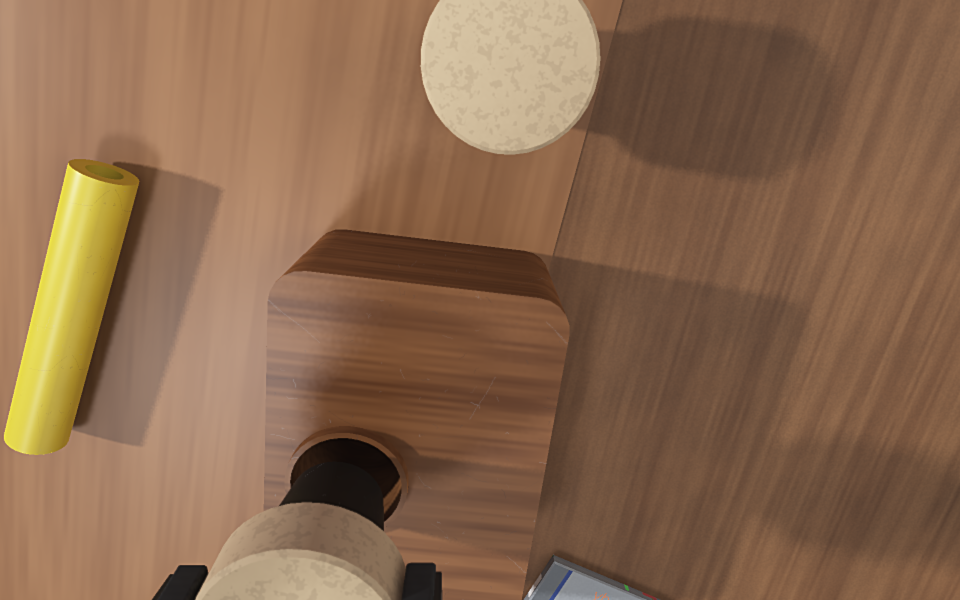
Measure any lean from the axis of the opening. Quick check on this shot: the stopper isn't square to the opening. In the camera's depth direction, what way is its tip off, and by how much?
Away from the camera, 2°
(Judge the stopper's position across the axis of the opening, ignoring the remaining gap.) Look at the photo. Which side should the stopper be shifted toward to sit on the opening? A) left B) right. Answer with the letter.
B
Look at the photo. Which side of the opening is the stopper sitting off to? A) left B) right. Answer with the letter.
A
